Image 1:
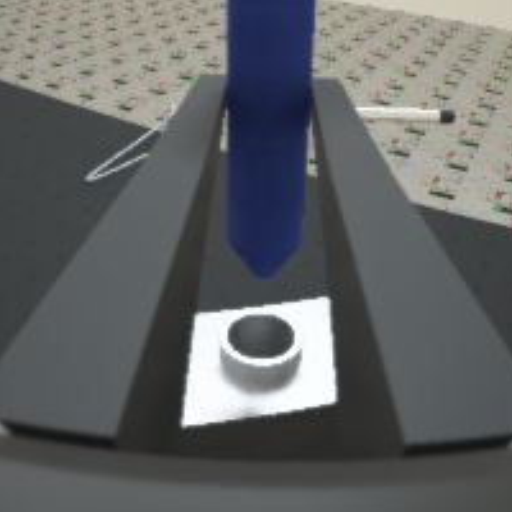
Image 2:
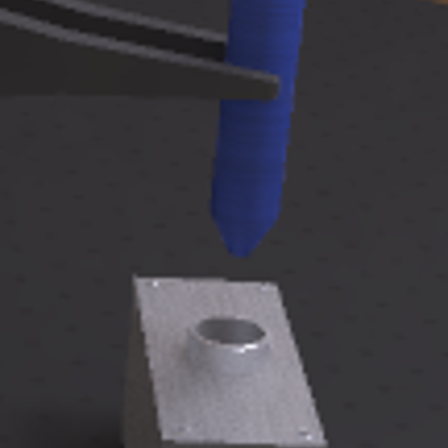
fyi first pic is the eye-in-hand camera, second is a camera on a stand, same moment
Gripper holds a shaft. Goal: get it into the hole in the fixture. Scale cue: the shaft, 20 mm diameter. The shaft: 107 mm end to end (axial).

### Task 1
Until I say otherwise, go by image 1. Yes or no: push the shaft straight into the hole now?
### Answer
Yes. It's lined up and straight, so slide it straight in.
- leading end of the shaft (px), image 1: (263, 272)
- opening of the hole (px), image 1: (261, 335)
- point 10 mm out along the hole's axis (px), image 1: (262, 311)
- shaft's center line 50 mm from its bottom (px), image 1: (268, 104)
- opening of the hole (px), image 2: (230, 331)
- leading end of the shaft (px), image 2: (239, 253)
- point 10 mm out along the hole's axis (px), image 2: (233, 299)
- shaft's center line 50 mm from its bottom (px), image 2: (258, 81)
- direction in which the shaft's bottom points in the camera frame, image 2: [-0.07, 0.84, 0.54]
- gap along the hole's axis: 24.4 mm
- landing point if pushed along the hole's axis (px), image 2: (230, 331)
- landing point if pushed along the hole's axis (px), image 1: (261, 335)
